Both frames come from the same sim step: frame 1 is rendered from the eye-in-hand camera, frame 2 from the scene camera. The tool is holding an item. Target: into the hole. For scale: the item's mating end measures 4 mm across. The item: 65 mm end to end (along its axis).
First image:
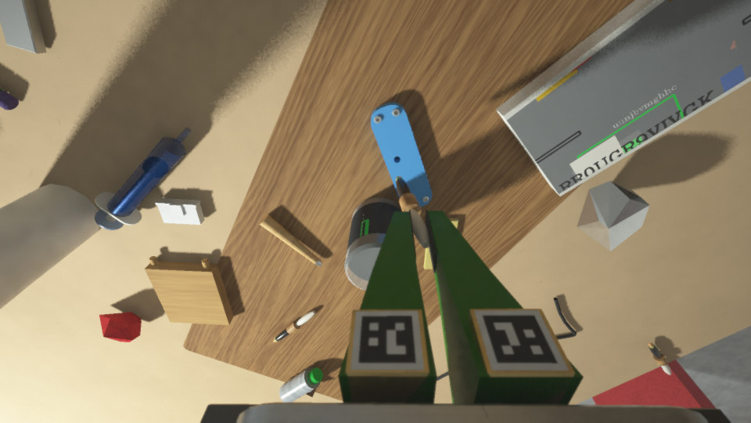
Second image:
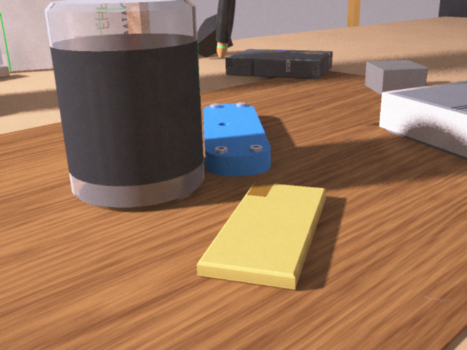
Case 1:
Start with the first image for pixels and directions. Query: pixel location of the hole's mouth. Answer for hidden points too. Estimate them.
[397, 159]

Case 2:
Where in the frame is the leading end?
[398, 177]

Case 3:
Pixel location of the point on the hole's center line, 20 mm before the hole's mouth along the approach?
[398, 172]

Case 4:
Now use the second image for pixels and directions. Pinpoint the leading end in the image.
[221, 56]

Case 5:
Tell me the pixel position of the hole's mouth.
[223, 124]

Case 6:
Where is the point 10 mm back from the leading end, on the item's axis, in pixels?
[224, 30]

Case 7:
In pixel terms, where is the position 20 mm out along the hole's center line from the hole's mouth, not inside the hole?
[222, 74]

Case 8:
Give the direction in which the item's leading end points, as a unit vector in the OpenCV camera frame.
[-0.12, 0.91, 0.39]

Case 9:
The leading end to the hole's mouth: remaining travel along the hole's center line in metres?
0.0268 m

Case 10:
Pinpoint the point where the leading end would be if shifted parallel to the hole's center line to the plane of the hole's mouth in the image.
[223, 124]

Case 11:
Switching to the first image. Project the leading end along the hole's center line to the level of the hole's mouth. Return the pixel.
[396, 159]

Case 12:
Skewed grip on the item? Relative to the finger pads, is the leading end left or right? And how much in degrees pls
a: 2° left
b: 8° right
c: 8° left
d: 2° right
c

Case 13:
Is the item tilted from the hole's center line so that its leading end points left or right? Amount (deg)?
8° left

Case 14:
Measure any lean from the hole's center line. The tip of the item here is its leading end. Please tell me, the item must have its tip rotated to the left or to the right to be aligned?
To the right.
